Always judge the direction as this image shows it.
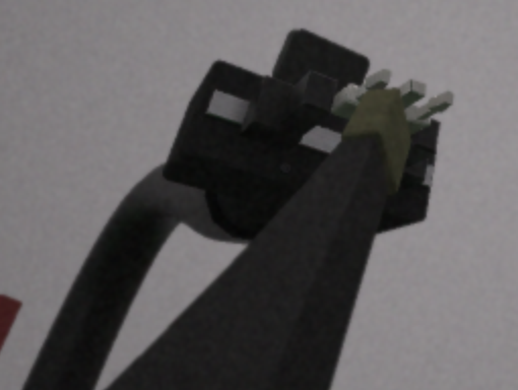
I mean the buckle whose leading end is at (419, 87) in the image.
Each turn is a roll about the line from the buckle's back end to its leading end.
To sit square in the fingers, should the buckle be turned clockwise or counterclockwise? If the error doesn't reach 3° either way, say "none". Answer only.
Clockwise
